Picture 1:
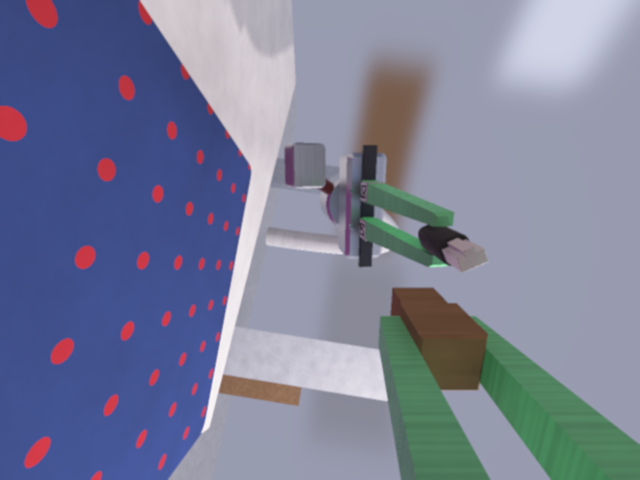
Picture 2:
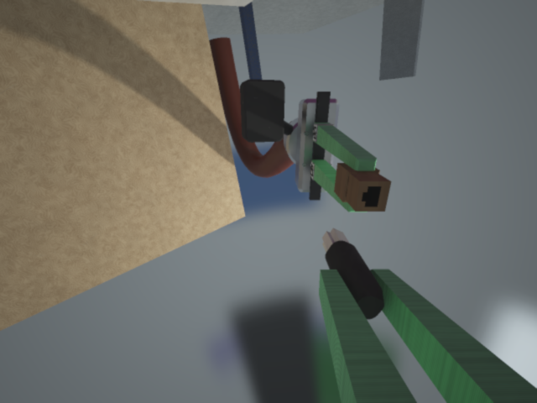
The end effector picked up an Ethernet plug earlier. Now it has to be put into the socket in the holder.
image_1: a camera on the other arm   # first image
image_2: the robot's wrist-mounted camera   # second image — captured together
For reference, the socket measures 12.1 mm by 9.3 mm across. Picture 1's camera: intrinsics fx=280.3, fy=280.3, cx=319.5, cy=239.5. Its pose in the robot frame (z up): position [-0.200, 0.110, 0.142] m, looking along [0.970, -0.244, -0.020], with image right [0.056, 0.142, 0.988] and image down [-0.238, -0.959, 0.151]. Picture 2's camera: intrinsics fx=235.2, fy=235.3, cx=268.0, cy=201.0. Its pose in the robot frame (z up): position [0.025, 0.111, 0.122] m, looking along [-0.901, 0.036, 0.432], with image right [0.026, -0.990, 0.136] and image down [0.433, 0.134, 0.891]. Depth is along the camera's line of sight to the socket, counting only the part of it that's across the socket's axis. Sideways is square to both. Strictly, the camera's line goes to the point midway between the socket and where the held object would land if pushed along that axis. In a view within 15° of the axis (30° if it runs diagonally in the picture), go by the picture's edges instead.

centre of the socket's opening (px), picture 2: [372, 196]
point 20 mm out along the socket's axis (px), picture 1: [398, 286]
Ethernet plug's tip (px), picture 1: [473, 260]

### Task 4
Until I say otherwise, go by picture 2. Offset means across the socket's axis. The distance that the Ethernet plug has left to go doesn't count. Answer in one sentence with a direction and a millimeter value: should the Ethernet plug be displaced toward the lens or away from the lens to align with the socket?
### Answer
It should be displaced 6.2 mm toward the lens.

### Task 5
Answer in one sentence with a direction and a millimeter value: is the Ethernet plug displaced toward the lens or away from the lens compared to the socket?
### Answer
It is displaced 6.2 mm away from the lens.
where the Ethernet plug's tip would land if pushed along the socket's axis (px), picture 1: [475, 261]

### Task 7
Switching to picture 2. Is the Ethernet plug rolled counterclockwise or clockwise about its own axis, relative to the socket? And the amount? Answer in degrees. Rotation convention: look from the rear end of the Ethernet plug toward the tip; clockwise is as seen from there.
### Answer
26° clockwise

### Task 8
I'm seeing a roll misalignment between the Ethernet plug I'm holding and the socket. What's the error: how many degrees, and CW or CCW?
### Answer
26° CW
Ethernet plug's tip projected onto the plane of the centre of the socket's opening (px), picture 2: [331, 236]
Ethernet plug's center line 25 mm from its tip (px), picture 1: [446, 244]
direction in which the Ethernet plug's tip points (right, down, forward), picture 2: [-0.02, -0.38, 0.92]
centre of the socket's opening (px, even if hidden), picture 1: [411, 305]

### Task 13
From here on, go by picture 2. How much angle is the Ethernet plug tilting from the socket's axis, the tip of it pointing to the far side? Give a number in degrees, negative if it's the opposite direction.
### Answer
0

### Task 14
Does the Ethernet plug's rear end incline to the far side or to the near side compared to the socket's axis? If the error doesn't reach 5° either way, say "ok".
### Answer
ok
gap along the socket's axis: 1.5 mm
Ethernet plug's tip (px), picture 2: [332, 237]
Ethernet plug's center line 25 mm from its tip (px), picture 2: [346, 265]
